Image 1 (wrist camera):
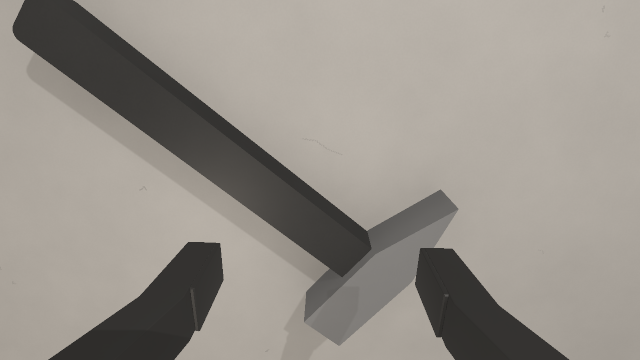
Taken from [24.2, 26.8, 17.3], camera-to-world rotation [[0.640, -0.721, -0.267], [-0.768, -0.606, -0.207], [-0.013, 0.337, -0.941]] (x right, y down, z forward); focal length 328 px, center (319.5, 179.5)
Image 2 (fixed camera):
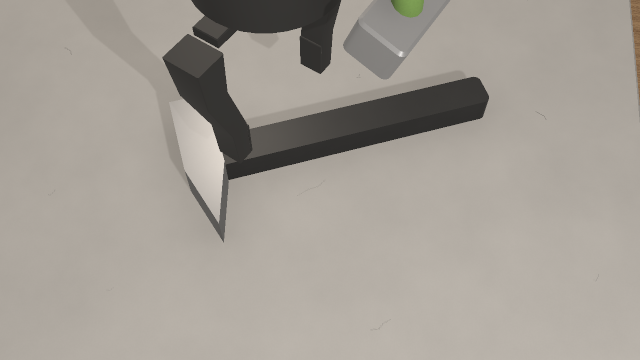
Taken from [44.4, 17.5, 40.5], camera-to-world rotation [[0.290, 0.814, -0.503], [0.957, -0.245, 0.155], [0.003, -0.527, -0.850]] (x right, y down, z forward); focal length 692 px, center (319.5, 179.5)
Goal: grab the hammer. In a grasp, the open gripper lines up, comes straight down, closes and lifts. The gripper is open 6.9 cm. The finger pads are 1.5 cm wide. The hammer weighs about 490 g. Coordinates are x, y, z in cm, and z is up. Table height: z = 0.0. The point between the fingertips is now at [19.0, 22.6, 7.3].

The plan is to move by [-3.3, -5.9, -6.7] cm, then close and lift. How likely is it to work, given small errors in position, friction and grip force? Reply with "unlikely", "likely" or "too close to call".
too close to call

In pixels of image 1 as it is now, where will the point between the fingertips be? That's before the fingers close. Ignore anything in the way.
[360, 289]

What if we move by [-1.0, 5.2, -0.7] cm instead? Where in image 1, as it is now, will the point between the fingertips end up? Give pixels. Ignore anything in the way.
[189, 188]

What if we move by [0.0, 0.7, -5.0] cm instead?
[310, 197]

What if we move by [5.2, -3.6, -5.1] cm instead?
[446, 173]

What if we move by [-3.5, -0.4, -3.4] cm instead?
[280, 273]
